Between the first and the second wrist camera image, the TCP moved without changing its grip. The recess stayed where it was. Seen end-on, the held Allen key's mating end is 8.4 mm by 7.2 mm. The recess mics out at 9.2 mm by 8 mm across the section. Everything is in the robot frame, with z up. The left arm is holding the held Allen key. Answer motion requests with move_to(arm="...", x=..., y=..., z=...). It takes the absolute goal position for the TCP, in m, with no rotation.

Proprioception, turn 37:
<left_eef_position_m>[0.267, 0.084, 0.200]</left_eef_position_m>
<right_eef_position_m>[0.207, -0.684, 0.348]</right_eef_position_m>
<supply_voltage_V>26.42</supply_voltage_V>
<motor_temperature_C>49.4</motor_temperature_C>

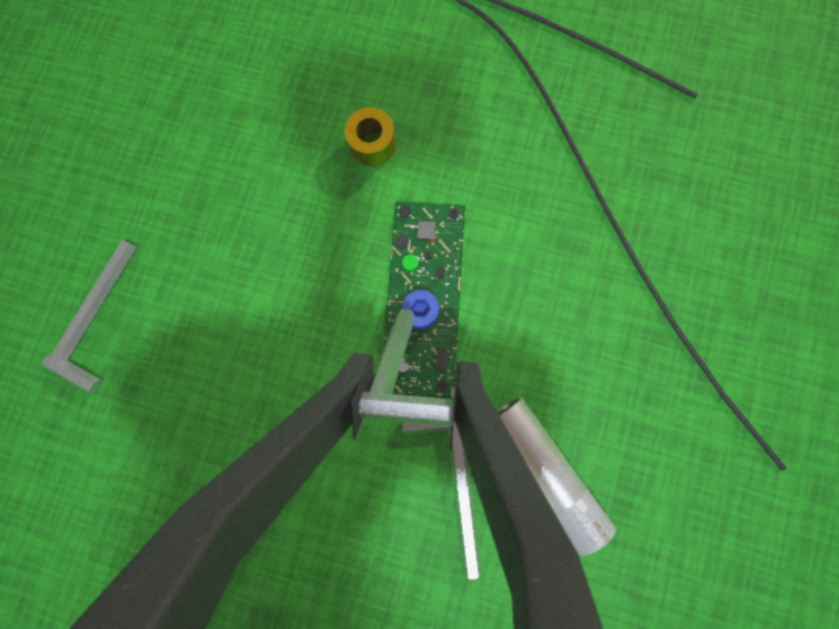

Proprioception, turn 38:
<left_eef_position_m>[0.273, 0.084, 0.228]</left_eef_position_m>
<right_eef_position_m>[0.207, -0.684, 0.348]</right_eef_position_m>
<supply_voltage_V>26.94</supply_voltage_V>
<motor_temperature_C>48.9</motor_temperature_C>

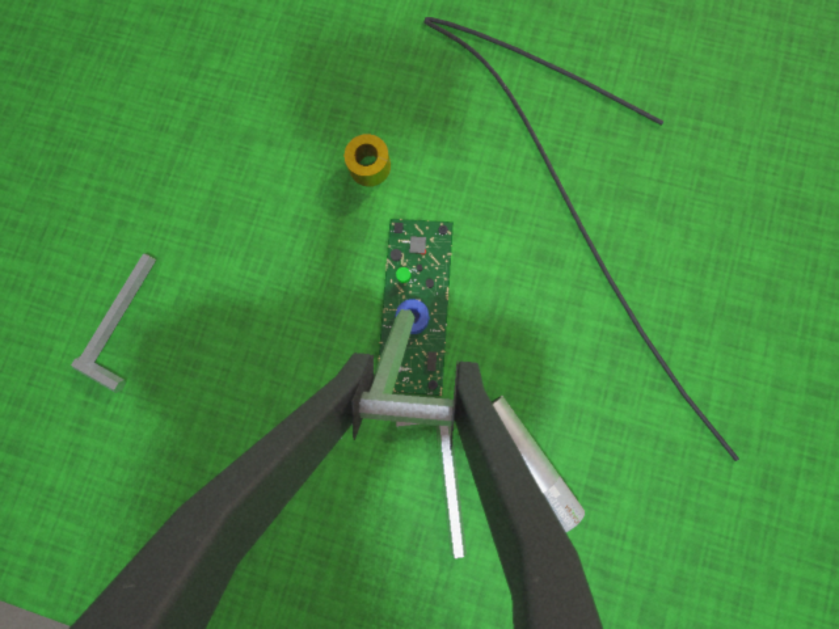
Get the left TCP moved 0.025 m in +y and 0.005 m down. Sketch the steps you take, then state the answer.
Now at [0.273, 0.084, 0.228]
Move by [0.000, 0.025, -0.005]
x: 0.273 + 0.000 = 0.273
y: 0.084 + 0.025 = 0.109
z: 0.228 - 0.005 = 0.223
=> move_to(arm="left", x=0.273, y=0.109, z=0.223)
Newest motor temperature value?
48.9 C
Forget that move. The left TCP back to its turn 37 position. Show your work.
Now at [0.273, 0.084, 0.228]
Move by [-0.006, 0.000, -0.028]
x: 0.273 - 0.006 = 0.267
y: 0.084 + 0.000 = 0.084
z: 0.228 - 0.028 = 0.200
=> move_to(arm="left", x=0.267, y=0.084, z=0.200)
